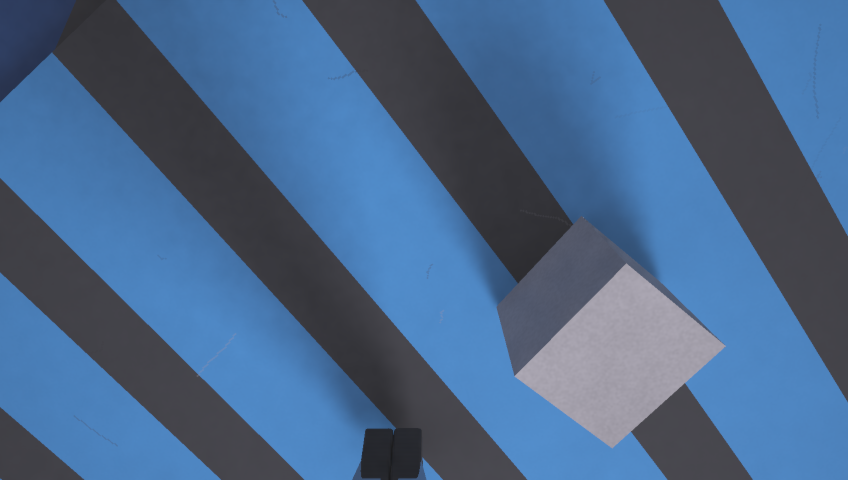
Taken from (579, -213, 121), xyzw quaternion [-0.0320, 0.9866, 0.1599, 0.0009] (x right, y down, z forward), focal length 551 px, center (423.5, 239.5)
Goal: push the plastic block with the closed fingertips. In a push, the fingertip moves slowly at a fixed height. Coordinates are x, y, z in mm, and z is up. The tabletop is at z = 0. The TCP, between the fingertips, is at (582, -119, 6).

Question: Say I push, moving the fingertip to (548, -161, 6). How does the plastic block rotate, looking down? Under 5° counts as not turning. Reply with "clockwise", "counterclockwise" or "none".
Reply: clockwise

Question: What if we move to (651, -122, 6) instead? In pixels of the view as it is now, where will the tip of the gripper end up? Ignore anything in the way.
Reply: (116, 423)
